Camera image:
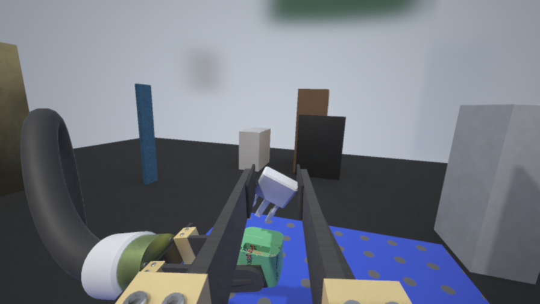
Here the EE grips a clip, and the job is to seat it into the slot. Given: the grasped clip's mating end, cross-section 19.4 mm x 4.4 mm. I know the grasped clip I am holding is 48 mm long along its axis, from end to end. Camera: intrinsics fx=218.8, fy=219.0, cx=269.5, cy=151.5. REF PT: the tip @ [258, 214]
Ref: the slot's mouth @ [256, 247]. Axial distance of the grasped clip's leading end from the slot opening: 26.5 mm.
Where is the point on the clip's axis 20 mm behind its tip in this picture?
[266, 200]

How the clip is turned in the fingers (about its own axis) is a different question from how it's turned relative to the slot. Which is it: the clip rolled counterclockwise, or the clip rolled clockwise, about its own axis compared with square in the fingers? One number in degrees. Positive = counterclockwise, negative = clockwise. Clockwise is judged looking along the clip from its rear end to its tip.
-17

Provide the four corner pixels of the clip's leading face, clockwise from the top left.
[248, 206], [269, 217], [267, 222], [246, 211]

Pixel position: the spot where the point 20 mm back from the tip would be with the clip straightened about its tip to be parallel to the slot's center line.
[257, 190]

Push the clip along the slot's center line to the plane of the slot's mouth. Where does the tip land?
[258, 243]

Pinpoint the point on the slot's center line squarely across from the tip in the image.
[256, 218]

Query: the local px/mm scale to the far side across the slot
1.0

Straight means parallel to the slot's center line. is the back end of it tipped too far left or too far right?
right

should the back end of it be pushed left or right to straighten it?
left

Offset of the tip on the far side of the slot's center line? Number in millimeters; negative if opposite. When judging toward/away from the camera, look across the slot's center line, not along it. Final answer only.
5

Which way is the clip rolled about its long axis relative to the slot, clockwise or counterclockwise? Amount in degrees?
0°

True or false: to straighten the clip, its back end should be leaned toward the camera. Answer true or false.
false

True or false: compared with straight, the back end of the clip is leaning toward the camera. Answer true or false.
true

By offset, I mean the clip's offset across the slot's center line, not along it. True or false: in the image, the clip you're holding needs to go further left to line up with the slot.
True
